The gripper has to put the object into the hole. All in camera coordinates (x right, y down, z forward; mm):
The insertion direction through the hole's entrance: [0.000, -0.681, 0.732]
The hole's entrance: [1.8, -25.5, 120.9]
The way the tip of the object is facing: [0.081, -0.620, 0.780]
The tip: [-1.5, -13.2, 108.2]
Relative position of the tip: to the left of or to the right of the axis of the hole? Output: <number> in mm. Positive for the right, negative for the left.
-3.3

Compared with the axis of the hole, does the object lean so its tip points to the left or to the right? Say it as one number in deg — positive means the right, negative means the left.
+5

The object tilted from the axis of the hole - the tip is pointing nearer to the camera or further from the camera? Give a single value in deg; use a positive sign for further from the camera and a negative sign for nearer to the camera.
+4

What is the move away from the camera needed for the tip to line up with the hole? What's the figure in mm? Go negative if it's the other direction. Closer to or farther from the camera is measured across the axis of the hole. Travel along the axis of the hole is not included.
-0.3
